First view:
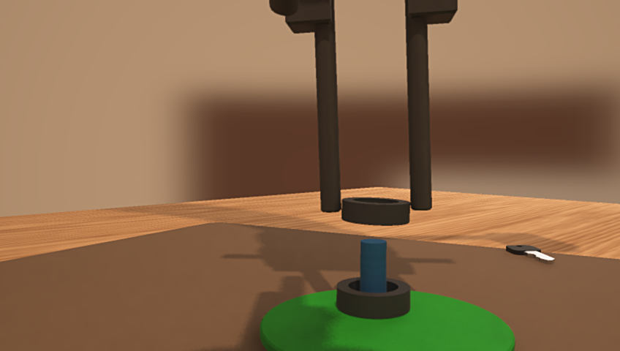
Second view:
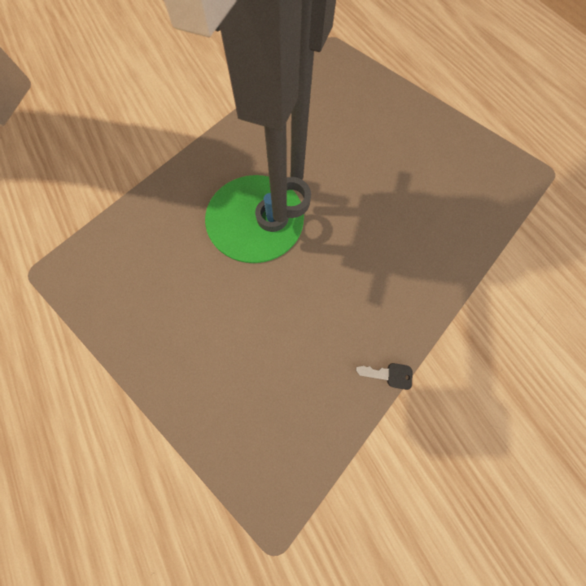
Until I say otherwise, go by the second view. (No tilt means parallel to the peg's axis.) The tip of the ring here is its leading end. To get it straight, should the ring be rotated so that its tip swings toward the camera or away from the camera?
Toward the camera
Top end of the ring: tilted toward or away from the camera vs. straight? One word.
toward
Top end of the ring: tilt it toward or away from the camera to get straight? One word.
away
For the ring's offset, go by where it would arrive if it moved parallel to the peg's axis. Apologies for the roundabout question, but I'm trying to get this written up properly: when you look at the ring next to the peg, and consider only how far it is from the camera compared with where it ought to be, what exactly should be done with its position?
Move it farther from the camera
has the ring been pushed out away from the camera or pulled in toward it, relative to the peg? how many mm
pulled in toward the camera, 7.6 mm
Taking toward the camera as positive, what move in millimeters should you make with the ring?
-7.6 mm
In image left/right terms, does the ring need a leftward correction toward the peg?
Yes
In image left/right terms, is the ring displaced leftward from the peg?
No
